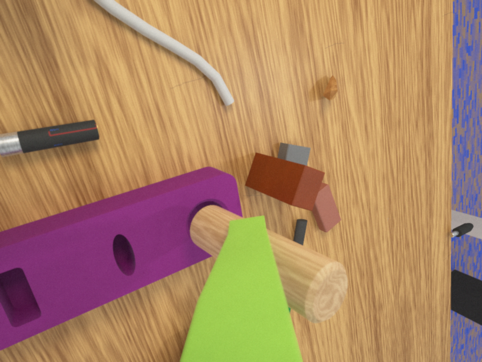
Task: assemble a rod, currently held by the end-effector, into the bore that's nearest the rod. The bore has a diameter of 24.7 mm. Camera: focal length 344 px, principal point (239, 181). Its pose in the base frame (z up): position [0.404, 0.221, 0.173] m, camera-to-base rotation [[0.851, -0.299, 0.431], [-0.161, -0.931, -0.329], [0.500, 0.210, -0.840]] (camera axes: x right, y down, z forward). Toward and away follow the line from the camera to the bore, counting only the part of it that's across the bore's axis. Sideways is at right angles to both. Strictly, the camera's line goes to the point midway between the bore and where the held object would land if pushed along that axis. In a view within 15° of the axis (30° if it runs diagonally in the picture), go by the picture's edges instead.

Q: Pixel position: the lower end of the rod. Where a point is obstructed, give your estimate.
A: (207, 225)
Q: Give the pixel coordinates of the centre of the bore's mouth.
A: (208, 222)
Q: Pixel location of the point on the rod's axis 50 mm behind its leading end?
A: (270, 260)
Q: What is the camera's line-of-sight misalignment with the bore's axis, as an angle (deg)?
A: 32°
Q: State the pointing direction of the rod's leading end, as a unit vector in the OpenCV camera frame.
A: [-0.62, -0.21, 0.76]
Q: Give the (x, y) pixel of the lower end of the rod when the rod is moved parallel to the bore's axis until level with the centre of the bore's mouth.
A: (196, 217)
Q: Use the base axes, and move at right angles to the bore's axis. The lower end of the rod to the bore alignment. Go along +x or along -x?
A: +x
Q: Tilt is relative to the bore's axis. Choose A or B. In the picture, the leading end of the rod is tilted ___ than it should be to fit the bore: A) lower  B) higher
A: A
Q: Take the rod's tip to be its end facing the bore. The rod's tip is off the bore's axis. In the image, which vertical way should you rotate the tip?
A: Up
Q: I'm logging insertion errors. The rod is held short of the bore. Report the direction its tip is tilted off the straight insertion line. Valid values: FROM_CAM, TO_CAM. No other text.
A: TO_CAM
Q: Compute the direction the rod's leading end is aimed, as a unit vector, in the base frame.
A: [-0.13, 0.04, -0.99]
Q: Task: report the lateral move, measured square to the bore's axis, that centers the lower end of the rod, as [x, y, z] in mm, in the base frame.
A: [6.8, -5.9, 0.0]
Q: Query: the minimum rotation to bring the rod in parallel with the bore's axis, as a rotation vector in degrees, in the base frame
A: [-2, -8, 0]
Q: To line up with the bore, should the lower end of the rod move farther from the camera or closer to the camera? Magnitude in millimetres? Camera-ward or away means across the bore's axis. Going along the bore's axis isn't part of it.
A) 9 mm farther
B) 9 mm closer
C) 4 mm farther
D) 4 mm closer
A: A
